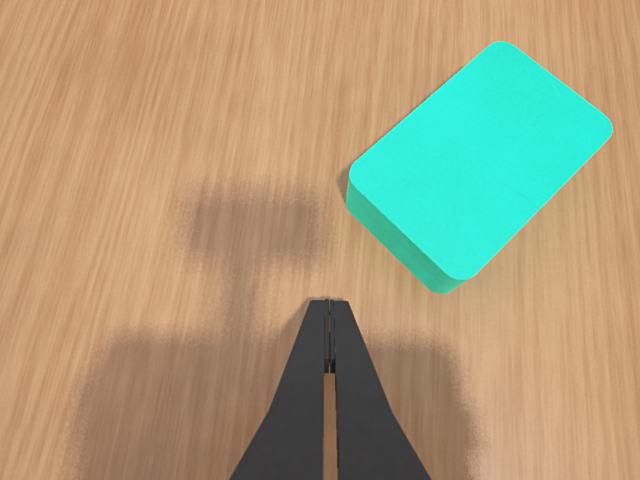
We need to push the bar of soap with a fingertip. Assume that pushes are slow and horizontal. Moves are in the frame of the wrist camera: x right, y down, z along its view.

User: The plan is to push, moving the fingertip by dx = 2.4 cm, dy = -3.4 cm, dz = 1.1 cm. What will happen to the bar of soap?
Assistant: It slides, and turns clockwise by about 5° (seen from above).

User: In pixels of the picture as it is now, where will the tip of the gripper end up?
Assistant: (398, 204)

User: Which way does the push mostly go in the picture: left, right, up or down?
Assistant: up

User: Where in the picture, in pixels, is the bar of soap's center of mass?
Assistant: (471, 166)

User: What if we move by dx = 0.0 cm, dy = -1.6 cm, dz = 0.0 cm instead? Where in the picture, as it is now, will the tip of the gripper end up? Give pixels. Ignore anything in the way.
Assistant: (329, 257)
